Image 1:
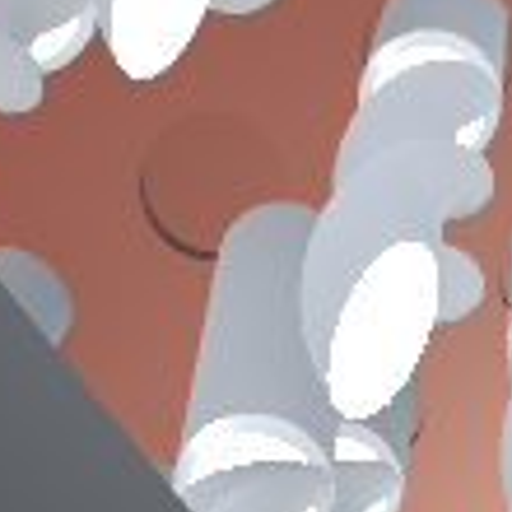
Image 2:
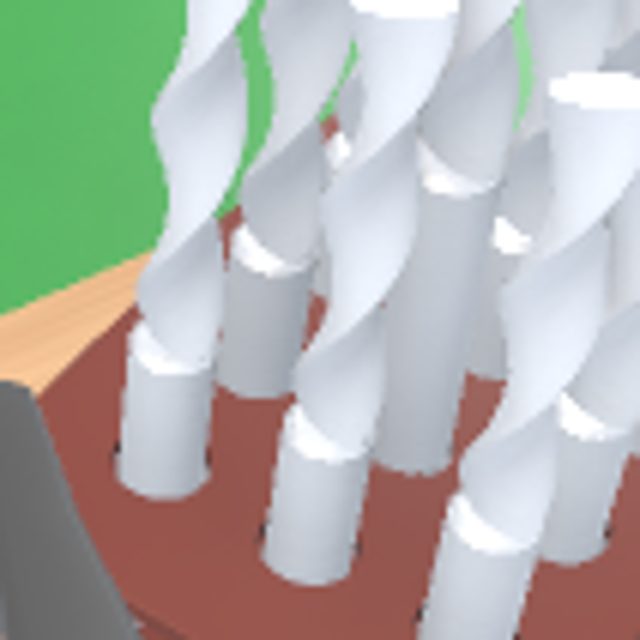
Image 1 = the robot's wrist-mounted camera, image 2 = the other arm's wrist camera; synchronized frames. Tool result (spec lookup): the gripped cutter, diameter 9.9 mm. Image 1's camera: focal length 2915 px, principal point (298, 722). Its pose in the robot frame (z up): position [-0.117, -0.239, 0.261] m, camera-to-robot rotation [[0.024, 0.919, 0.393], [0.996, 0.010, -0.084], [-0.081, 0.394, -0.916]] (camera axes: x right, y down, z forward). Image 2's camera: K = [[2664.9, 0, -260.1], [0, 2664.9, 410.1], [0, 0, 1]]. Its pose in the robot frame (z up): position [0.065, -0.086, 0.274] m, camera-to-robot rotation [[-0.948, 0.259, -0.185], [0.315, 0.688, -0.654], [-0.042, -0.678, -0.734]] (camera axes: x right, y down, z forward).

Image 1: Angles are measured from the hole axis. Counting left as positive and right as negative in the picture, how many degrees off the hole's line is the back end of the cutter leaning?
-3°
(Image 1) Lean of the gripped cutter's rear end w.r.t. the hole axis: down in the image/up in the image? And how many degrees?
3° down
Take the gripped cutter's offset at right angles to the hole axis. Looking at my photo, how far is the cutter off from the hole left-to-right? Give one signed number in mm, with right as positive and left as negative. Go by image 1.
+6.0 mm
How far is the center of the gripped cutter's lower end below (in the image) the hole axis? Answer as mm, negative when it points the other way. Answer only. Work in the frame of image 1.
3.9
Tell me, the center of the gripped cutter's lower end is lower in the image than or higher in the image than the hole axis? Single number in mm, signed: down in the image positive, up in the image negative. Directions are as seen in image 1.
3.9
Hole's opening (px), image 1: (214, 187)
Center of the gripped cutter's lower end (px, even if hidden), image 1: (283, 261)
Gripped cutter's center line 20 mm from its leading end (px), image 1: (272, 349)
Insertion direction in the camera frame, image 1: [0.08, -0.39, 0.92]
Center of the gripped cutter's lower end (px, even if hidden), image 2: (405, 443)
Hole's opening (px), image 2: (403, 441)
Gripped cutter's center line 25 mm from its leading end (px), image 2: (431, 298)
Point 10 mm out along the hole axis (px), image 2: (415, 383)
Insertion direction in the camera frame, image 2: [0.04, 0.68, 0.73]
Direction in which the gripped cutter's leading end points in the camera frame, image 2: [0.08, 0.63, 0.77]
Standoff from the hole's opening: 7.4 mm
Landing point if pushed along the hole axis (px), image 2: (396, 486)
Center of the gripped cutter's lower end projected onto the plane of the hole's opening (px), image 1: (292, 238)
